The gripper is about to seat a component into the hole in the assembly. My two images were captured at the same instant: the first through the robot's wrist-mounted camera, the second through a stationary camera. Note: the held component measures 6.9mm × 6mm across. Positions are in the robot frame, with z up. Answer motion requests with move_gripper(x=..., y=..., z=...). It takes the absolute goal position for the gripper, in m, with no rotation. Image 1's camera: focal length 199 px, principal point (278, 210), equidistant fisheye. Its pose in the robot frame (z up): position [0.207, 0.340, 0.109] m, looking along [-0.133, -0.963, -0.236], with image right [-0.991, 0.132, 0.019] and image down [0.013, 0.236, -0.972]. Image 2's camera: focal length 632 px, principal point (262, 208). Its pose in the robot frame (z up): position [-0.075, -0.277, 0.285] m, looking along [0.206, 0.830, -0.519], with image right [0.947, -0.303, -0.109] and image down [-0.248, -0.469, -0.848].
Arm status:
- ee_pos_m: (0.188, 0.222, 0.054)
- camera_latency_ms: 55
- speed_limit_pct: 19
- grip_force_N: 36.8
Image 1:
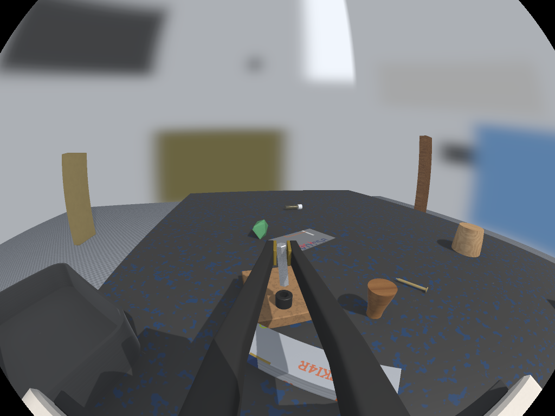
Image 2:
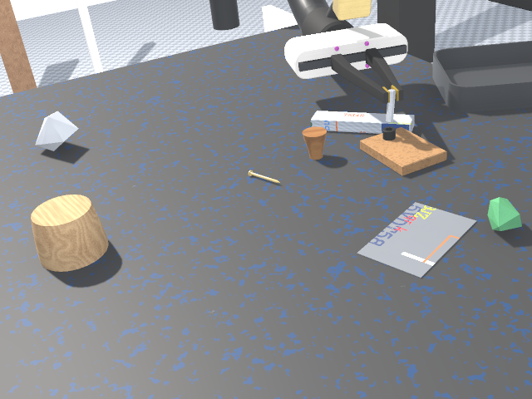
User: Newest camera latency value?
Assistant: 55 ms
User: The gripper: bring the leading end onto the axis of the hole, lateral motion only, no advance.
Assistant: move_gripper(x=0.188, y=0.223, z=0.054)
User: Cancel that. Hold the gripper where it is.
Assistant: move_gripper(x=0.188, y=0.222, z=0.054)
